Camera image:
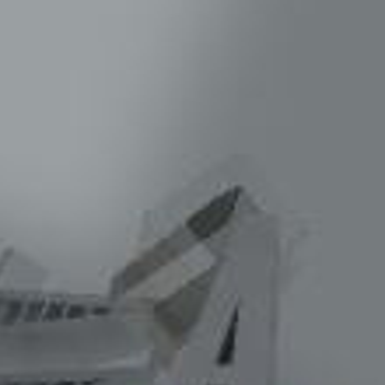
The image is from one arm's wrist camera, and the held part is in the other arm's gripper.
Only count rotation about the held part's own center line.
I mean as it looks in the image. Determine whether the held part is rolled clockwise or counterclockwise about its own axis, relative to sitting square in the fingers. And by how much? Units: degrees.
27 degrees clockwise
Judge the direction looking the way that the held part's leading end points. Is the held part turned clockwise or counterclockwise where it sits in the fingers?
counterclockwise
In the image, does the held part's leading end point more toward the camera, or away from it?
toward
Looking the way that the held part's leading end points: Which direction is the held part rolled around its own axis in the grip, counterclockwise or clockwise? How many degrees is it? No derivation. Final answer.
27 degrees counterclockwise
